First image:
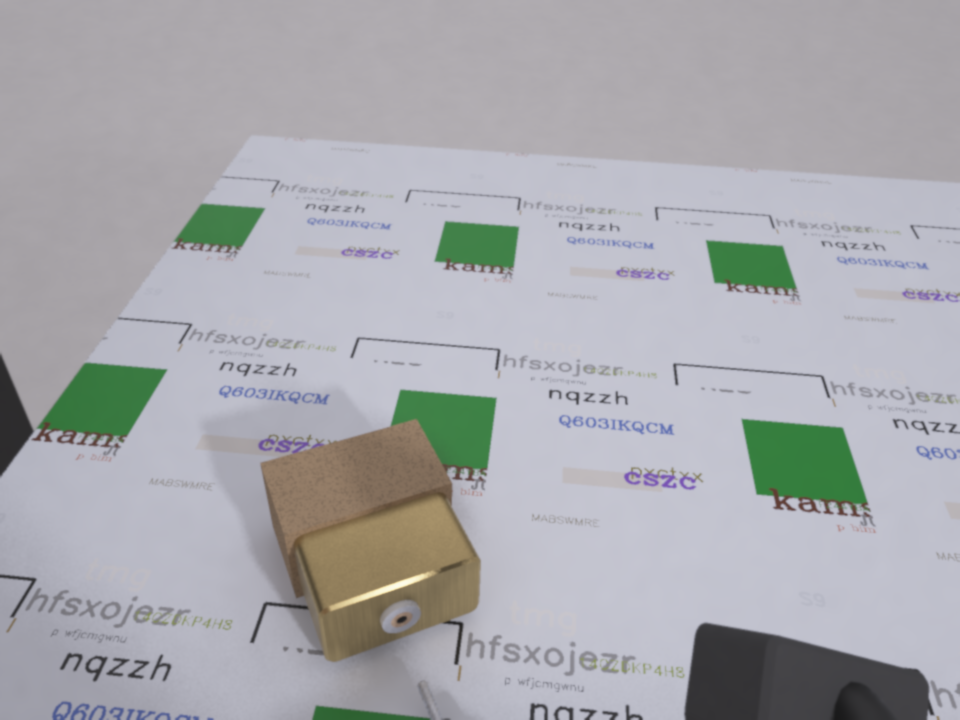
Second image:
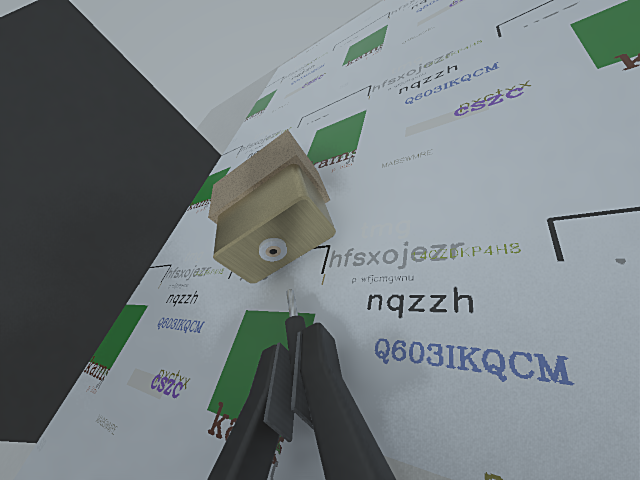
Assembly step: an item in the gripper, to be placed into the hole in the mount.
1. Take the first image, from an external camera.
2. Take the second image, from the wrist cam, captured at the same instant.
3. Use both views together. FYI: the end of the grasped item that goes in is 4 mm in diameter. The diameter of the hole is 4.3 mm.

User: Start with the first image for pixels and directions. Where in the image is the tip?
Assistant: (421, 683)
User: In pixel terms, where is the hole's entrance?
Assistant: (401, 619)
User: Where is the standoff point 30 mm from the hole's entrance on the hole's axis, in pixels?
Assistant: (431, 688)
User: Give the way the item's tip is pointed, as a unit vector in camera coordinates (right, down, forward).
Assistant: [-0.41, -0.58, 0.70]
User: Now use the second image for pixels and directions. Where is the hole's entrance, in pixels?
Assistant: (273, 251)
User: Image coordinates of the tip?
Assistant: (289, 290)
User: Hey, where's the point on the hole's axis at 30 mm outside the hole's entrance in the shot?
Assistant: (278, 295)
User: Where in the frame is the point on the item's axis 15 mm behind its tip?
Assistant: (293, 315)
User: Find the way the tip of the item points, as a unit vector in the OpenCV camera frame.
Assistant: [-0.20, -0.66, 0.73]
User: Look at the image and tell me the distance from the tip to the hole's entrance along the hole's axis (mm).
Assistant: 21
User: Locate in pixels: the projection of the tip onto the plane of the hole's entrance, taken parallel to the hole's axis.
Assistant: (285, 262)
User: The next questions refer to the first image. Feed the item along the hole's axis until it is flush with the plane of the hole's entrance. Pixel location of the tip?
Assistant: (402, 637)
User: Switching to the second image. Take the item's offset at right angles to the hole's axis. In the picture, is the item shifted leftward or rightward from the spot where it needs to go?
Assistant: It's shifted rightward.
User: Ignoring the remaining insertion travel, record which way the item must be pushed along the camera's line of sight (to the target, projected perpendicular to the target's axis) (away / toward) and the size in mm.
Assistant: Toward, 10 mm
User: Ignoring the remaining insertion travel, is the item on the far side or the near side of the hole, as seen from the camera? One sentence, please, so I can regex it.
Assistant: It is on the far side.
